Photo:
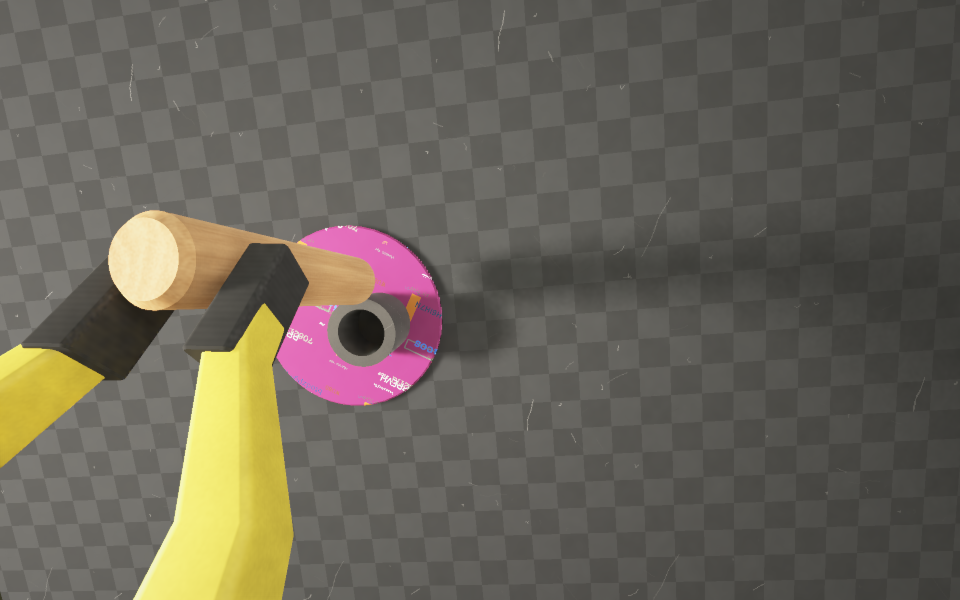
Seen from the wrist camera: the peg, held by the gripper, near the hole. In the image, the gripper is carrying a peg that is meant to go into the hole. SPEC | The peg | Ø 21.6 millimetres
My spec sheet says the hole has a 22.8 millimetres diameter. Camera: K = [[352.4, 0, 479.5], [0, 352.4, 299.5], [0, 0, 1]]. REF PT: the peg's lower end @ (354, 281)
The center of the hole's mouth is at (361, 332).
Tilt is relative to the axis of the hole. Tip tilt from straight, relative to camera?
2.5° toward the camera.
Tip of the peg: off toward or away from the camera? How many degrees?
Toward, 2.5°
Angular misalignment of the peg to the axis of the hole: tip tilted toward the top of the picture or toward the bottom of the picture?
down
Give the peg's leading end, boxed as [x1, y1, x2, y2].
[337, 262, 372, 300]
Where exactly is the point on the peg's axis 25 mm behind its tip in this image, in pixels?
(322, 277)
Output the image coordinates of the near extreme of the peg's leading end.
(371, 274)
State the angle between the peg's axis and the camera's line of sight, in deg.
28.6
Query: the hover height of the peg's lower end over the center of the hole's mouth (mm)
3.7
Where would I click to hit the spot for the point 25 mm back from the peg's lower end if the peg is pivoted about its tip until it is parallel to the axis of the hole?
(327, 285)
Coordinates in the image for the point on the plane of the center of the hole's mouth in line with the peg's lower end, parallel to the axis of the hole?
(358, 280)
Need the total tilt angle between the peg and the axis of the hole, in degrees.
8.6
